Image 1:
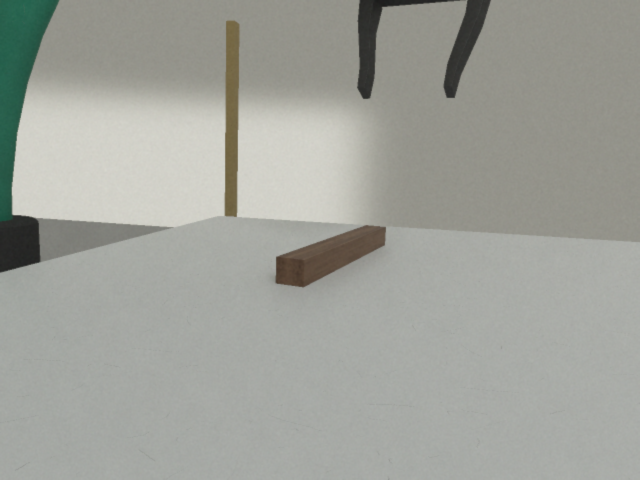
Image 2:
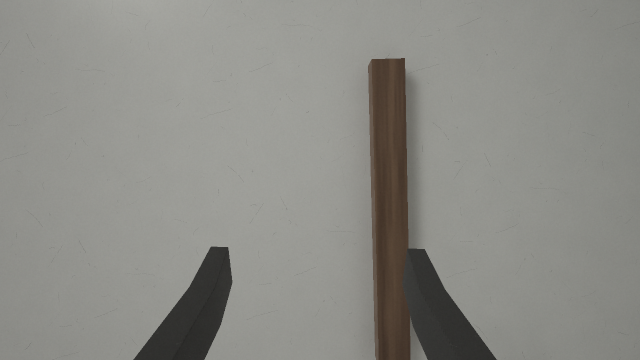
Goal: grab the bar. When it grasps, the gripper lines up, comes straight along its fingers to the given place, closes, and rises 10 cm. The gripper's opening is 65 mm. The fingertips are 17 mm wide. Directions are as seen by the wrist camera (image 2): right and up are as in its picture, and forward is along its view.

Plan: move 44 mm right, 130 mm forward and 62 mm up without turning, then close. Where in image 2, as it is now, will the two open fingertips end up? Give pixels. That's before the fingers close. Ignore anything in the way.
(334, 135) and (428, 136)

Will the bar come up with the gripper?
Yes.

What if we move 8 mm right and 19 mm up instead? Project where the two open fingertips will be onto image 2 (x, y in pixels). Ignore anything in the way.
(253, 215) and (427, 216)
